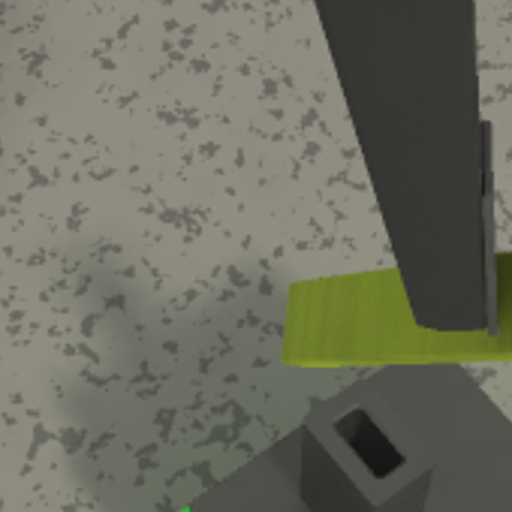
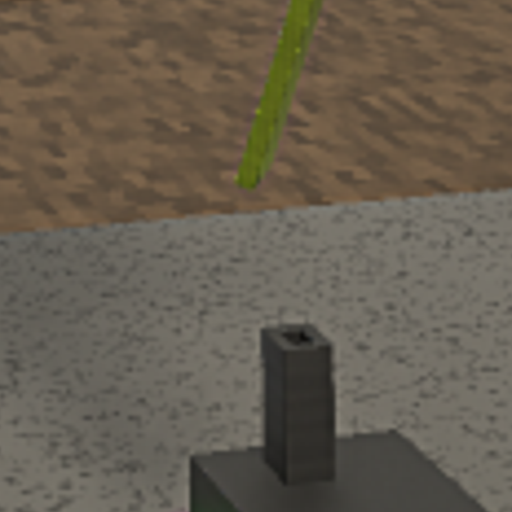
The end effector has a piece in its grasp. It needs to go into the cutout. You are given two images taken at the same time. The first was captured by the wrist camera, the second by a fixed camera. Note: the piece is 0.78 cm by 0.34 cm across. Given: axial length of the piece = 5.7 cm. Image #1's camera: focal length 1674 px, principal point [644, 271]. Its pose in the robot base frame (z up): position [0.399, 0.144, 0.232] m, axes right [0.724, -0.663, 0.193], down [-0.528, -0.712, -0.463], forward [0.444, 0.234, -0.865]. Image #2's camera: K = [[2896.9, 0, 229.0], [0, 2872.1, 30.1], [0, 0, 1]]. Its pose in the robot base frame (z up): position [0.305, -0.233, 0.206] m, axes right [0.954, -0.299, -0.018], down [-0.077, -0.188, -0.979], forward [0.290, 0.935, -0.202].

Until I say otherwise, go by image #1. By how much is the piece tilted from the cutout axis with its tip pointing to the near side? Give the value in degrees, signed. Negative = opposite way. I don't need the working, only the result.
-21.7
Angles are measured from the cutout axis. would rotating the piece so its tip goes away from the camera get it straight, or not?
no
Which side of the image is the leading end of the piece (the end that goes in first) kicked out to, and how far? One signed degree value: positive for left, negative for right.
24.0°
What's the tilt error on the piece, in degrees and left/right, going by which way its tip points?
24.0° left
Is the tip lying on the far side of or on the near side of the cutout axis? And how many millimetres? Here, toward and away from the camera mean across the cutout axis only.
Far side, 1 mm
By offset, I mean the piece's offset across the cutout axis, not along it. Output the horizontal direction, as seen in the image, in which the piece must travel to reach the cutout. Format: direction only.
right
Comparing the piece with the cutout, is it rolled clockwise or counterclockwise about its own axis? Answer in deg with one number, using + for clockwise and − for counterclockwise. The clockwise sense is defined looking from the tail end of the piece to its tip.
39.1
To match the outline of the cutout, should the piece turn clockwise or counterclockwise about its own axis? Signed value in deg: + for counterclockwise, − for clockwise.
39.1
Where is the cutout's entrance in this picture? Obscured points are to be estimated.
[369, 440]
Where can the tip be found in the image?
[301, 324]
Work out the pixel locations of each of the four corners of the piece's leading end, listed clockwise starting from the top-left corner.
[288, 281], [322, 286], [313, 368], [279, 364]
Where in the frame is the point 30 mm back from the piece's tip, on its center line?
[452, 311]
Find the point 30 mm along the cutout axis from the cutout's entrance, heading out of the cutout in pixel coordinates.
[385, 318]
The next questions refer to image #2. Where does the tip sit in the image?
[252, 175]
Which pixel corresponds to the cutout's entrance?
[297, 336]
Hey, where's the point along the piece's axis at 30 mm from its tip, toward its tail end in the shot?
[295, 39]
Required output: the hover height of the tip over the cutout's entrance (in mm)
26 mm
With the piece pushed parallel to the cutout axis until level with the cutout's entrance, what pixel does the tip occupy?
[255, 330]
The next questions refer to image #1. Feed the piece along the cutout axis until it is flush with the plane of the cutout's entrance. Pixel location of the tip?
[297, 431]
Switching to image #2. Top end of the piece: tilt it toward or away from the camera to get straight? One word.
away
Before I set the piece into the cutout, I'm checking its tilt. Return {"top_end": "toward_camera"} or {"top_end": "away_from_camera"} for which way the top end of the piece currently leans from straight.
{"top_end": "toward_camera"}
